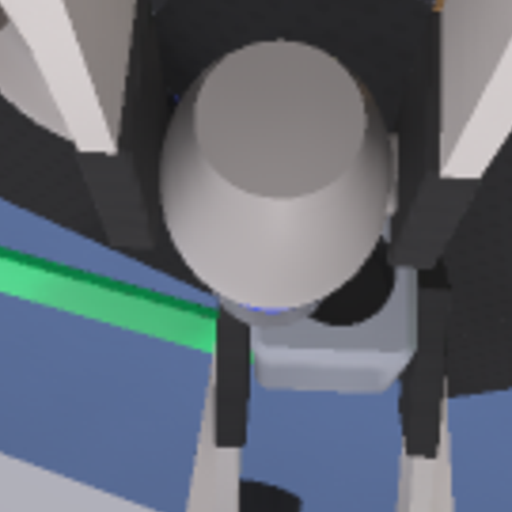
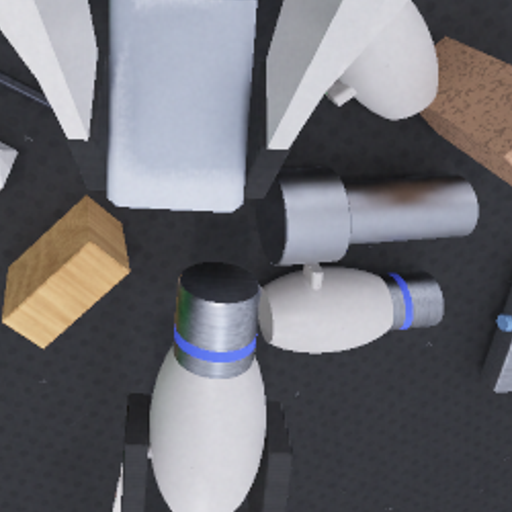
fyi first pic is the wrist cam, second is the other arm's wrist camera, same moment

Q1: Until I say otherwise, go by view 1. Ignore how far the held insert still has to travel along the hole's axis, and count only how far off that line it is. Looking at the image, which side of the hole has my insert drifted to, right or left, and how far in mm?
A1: Left, 14.5 mm

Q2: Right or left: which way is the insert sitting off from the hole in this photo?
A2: left

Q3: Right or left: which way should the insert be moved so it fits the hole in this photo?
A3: right

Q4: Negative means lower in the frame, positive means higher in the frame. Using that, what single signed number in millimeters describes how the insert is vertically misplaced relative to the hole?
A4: -5.1 mm

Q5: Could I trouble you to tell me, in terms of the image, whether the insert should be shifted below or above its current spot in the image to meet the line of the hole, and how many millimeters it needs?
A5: Above, 5.1 mm

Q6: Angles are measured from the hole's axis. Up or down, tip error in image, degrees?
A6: Down 2°

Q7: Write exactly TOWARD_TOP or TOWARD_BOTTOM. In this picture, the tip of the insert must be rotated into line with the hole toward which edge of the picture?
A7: TOWARD_TOP

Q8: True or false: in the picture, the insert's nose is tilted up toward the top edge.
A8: False
